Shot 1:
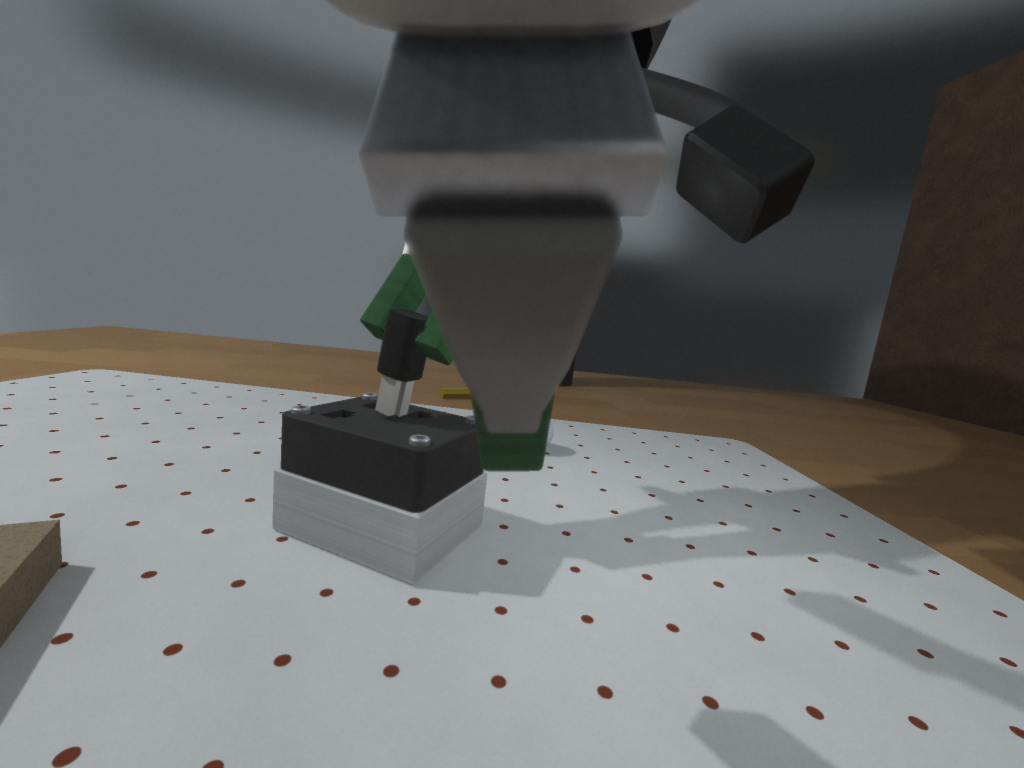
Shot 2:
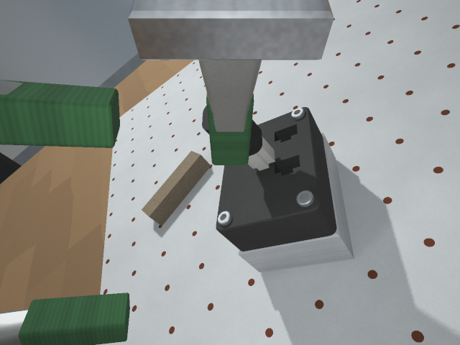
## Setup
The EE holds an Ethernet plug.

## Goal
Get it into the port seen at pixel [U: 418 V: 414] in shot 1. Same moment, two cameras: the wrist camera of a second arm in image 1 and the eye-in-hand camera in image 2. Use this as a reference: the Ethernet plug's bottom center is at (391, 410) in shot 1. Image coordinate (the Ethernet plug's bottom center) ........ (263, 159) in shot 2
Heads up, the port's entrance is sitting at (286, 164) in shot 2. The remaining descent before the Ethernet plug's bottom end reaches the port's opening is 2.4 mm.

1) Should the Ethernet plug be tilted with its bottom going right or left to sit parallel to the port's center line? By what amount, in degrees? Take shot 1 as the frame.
right, 8°
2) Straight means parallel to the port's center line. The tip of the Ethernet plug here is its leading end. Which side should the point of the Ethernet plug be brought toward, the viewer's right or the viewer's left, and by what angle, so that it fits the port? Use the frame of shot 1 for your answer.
The viewer's right, 8°
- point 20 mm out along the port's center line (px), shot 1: (422, 366)
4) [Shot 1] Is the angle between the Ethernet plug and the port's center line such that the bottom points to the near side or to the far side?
far side
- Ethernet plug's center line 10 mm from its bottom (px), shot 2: (253, 149)
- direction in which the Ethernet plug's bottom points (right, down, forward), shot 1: [-0.26, 0.93, 0.25]
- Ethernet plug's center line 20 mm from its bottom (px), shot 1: (402, 362)
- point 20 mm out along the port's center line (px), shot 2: (267, 134)
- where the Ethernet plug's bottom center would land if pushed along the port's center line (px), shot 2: (265, 162)
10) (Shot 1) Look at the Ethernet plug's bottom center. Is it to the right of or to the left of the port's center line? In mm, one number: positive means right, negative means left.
-10
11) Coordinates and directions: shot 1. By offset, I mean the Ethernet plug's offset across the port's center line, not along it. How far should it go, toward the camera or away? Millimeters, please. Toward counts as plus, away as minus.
-6 mm
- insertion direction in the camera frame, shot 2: [0.52, 0.59, 0.62]
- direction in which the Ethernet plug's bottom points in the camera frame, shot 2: [0.54, 0.44, 0.72]
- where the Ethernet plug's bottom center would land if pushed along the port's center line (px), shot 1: (391, 416)
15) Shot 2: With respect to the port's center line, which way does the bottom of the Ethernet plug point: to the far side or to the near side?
far side
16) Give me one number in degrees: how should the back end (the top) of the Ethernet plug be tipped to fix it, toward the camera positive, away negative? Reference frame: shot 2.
-9°
